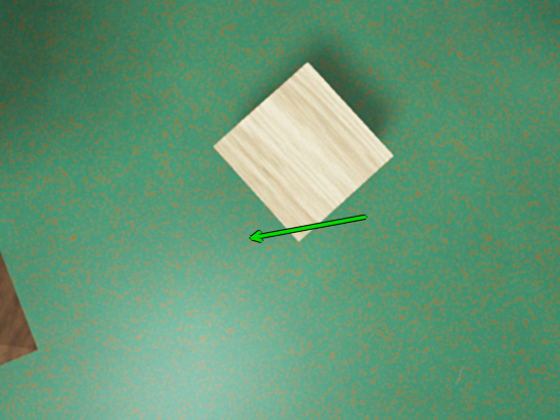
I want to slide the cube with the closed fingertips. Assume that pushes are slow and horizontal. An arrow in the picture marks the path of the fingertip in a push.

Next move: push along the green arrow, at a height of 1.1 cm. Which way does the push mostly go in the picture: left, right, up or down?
left

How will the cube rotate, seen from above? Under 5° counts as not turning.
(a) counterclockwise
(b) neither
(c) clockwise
c
